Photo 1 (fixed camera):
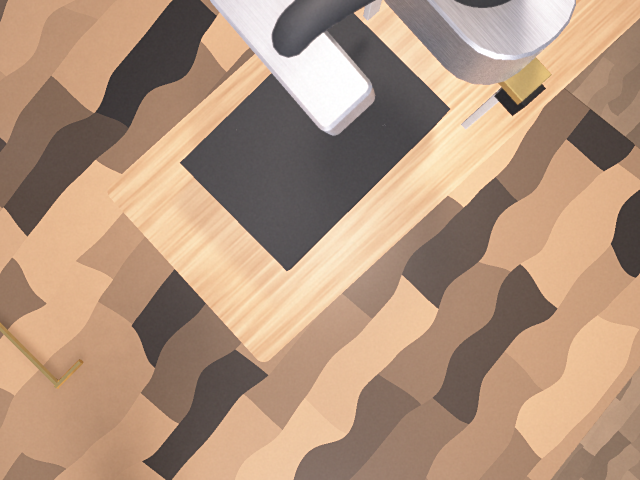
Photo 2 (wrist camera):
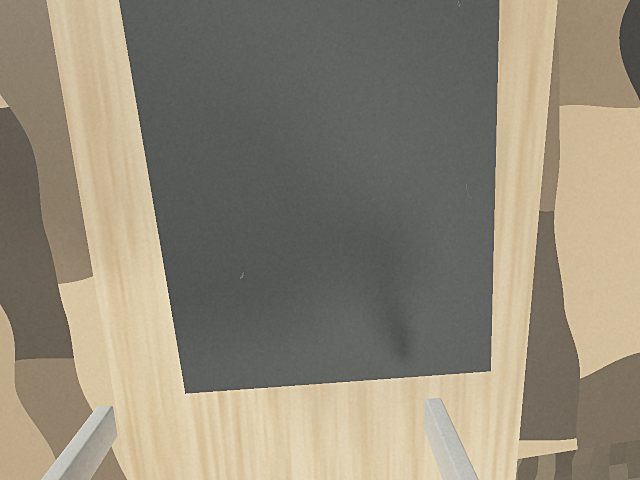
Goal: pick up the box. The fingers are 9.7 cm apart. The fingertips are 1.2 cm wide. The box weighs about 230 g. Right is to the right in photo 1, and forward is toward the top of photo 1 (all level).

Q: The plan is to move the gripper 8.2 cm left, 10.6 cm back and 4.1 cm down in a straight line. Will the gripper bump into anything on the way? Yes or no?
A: Yes
